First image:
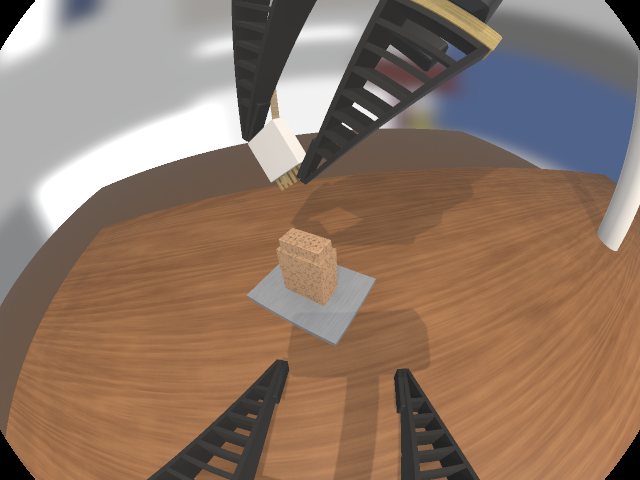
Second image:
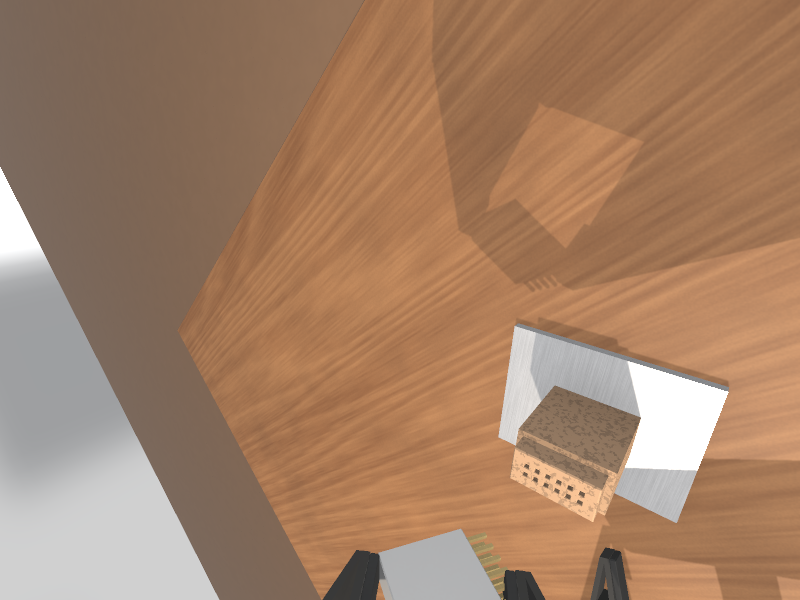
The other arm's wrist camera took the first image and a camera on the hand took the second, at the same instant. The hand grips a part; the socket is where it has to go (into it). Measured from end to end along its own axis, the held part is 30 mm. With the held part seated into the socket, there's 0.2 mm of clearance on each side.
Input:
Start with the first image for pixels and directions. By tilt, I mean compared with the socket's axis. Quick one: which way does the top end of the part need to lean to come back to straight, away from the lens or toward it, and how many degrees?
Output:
Toward the lens, 22°

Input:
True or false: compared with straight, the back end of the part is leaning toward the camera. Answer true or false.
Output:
false

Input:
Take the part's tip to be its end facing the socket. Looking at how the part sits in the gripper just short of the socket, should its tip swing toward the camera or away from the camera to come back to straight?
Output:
Its tip should swing 22° away from the camera.

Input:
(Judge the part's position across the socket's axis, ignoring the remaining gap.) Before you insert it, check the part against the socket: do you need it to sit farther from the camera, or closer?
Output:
Farther

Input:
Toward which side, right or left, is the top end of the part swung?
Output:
left

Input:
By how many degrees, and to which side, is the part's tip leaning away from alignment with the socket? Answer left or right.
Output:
23 degrees, right
